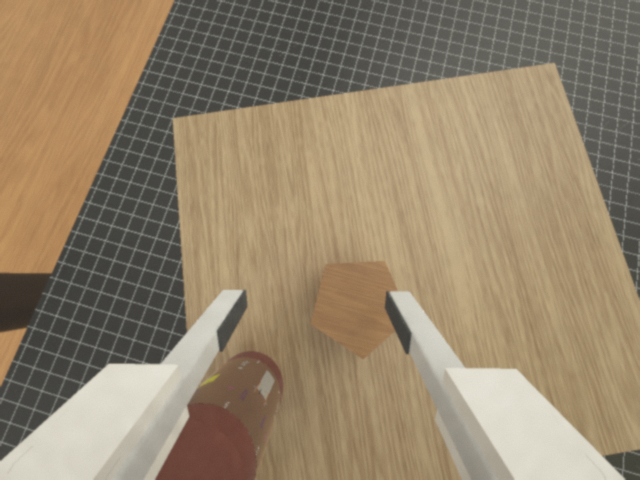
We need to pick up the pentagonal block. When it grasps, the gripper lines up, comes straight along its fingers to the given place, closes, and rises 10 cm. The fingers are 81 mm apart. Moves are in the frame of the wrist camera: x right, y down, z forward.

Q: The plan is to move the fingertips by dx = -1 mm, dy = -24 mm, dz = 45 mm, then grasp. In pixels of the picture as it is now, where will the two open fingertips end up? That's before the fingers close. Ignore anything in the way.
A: [263, 253] and [367, 254]

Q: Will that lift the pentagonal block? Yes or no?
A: No
